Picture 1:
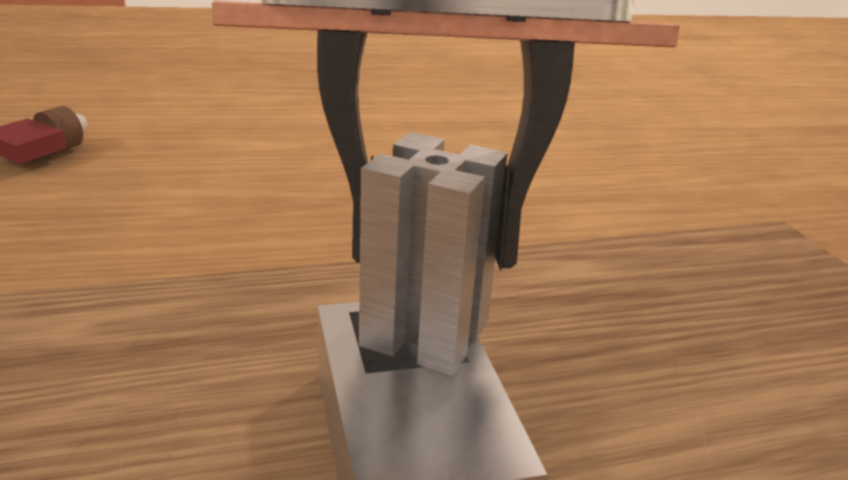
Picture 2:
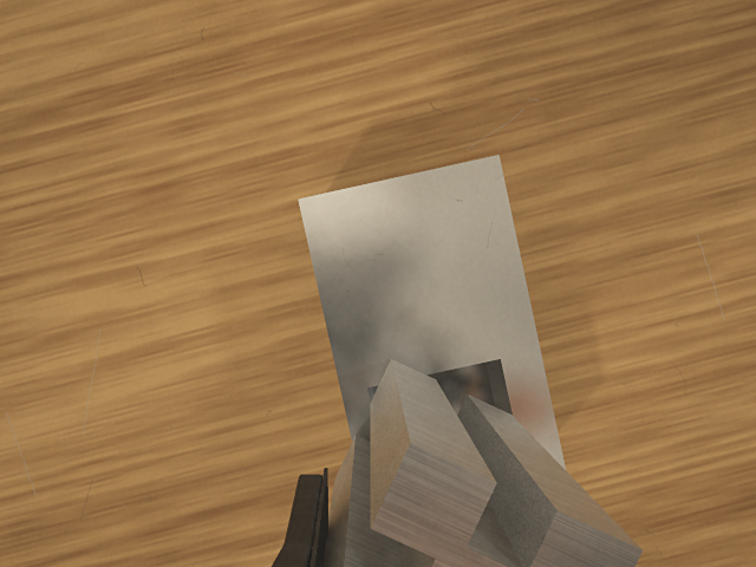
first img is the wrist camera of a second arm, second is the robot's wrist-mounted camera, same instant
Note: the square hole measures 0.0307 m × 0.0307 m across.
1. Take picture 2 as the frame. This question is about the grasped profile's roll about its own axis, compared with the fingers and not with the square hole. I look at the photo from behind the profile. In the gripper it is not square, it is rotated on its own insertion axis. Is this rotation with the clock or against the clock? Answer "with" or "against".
with

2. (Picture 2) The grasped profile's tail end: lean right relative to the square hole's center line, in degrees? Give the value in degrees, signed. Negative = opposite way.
0

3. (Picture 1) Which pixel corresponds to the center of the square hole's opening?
(406, 336)

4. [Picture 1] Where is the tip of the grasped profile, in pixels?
(425, 333)

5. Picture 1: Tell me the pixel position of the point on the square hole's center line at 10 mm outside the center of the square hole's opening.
(408, 308)

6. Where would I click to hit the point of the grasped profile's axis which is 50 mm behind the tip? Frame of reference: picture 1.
(435, 183)

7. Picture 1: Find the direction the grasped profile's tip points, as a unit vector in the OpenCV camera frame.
[-0.05, 0.87, 0.49]

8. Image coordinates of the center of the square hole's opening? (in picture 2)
(448, 439)

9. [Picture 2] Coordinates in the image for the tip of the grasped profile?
(423, 446)

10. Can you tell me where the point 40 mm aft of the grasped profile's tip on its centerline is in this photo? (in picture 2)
(450, 537)

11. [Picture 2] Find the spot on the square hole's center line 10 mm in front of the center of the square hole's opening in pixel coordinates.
(455, 455)

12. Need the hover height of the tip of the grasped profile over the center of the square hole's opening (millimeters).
0.3 mm

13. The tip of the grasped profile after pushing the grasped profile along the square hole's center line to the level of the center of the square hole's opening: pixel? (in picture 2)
(423, 446)

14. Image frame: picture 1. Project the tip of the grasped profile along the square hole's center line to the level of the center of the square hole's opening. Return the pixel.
(425, 333)

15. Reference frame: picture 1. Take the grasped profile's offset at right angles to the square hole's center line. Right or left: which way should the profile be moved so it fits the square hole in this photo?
left

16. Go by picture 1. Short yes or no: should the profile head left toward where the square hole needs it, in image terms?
Yes
